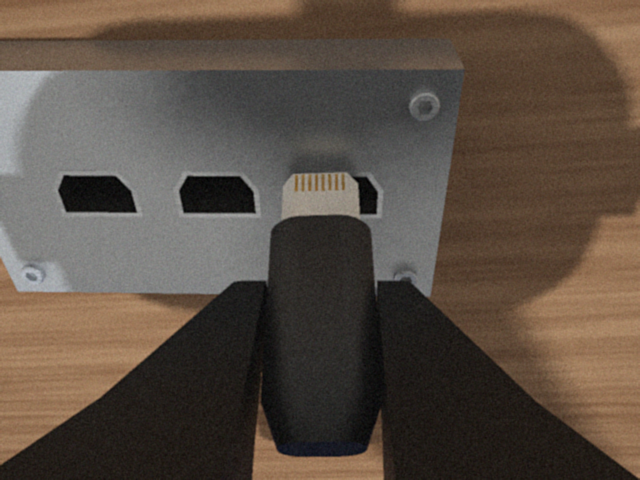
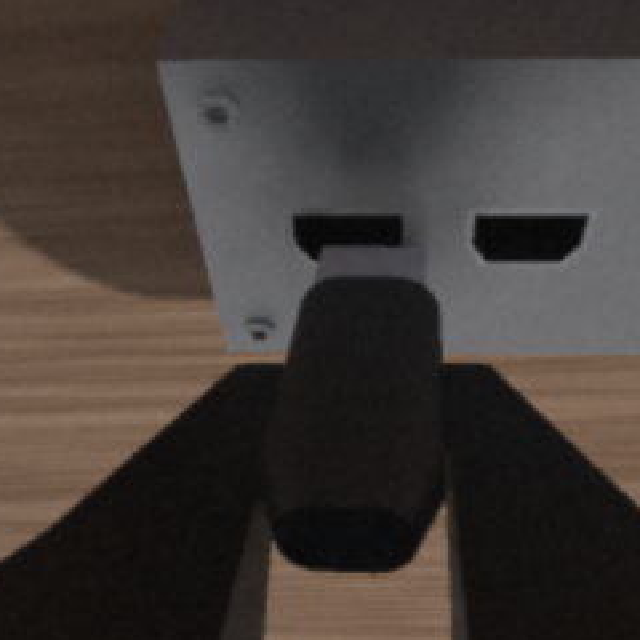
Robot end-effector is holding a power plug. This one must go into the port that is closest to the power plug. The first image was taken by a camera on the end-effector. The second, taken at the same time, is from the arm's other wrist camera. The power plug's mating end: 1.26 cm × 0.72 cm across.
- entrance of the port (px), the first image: (339, 195)
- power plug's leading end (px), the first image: (320, 186)
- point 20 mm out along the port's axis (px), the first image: (338, 271)
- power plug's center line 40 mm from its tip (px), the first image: (321, 427)
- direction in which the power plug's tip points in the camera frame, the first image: [0.00, -0.82, 0.57]
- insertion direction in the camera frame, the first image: [0.04, -0.62, 0.79]
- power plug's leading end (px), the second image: (374, 272)
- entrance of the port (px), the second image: (348, 238)
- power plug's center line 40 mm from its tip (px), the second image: (348, 514)
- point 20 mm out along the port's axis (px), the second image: (340, 368)
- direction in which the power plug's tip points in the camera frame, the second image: [0.07, -0.52, 0.85]
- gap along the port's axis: 2.4 mm
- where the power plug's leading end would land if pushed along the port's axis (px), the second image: (375, 258)
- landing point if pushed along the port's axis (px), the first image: (321, 179)

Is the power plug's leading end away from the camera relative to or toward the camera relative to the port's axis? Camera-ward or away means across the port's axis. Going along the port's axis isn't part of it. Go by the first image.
toward

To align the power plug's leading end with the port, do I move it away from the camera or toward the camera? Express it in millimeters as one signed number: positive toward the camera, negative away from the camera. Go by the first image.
-3.3

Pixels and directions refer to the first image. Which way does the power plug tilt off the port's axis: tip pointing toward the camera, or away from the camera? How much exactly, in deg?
toward, 17°

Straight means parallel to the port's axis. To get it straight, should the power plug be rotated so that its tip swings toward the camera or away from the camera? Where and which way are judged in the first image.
Away from the camera

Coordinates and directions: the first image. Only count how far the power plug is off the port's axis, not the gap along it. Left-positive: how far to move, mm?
-3.4 mm

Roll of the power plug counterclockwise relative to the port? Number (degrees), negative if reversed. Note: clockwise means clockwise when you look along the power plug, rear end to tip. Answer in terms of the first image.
1

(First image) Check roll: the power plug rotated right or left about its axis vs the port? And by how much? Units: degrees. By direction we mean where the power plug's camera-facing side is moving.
left, 1°

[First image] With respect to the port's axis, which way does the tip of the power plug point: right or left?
left
